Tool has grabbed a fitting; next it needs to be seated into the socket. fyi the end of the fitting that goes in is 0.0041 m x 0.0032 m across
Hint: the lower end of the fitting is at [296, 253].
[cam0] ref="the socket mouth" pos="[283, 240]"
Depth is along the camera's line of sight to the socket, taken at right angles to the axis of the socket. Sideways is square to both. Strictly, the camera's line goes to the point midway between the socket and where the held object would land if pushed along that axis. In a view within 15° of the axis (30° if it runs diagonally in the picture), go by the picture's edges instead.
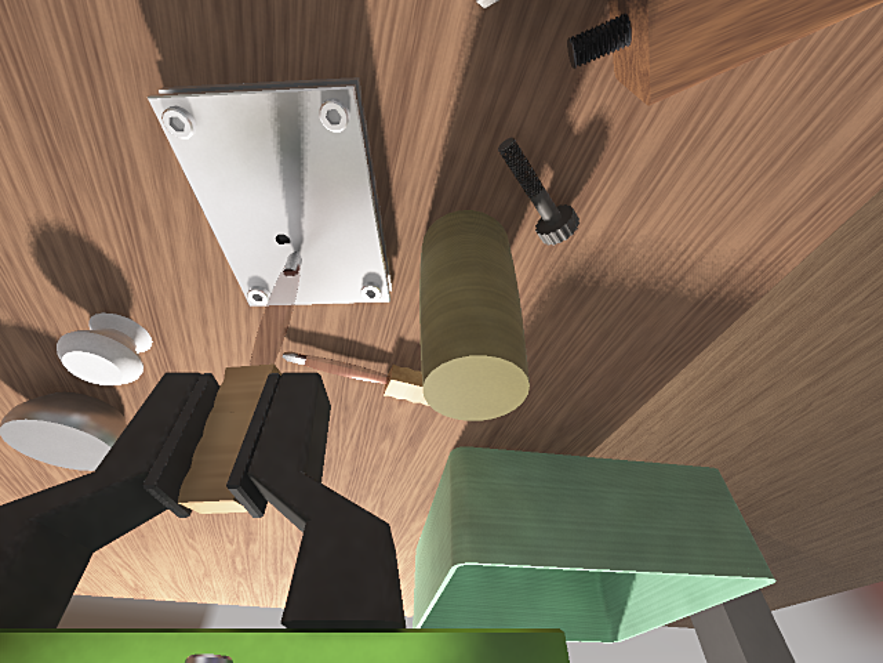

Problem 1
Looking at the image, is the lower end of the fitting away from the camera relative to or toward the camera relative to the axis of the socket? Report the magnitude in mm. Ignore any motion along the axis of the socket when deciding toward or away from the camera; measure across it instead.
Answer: away, 2.0 mm
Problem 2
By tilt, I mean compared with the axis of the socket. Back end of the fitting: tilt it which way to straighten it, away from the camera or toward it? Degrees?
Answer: Toward the camera, 5.7°
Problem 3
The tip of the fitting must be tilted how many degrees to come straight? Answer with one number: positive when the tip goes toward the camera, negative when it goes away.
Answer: -5.7°
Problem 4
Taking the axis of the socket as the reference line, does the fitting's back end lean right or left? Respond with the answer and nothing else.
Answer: right
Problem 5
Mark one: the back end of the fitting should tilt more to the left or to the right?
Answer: left
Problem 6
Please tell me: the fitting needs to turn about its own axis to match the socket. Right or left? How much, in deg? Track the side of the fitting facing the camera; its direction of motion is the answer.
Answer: Unclear from this view: probably between 6.0 degrees left and 24.0 degrees right. I'd look again from closer, or from another side.
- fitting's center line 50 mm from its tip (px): [250, 400]
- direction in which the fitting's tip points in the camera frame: [-0.01, -0.78, 0.62]
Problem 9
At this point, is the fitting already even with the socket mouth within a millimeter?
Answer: yes
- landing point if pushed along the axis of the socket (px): [297, 253]
